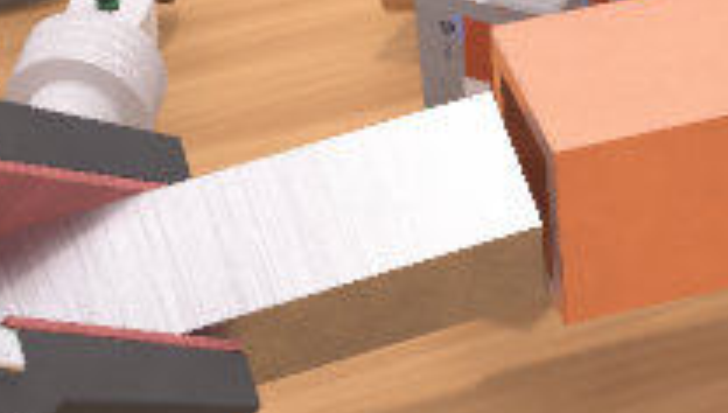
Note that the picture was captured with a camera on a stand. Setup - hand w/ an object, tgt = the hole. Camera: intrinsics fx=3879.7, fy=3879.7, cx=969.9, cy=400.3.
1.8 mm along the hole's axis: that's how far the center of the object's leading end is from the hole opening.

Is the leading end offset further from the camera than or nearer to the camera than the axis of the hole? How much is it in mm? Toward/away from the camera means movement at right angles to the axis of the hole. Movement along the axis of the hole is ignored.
Can't tell exactly from this view: somewhere between 5.0 mm nearer and 7.0 mm further. I'd look again from closer, or from another side.
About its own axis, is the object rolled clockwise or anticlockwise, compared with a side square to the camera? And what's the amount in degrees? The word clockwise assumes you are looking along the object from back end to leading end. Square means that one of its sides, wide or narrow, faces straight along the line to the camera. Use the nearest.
28° anticlockwise
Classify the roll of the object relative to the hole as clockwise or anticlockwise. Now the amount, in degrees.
22° clockwise
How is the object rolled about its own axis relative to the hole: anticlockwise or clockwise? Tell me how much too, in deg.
22° clockwise
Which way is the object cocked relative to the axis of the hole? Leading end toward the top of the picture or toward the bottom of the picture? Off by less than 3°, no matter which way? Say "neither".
up
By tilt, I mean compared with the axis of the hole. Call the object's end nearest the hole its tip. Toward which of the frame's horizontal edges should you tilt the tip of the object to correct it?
Toward the bottom edge
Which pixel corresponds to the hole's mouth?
[526, 176]
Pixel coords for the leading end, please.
[518, 196]
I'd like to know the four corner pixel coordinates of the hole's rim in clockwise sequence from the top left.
[499, 67], [546, 159], [554, 285], [507, 192]
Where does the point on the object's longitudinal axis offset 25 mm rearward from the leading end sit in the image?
[366, 241]
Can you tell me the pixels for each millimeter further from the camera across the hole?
1.3
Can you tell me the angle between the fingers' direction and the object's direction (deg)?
41
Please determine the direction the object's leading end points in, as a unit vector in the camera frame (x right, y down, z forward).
[0.93, -0.30, 0.22]
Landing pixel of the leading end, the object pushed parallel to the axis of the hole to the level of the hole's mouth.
[529, 193]
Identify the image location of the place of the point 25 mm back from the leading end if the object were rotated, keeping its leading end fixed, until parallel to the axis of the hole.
[364, 229]
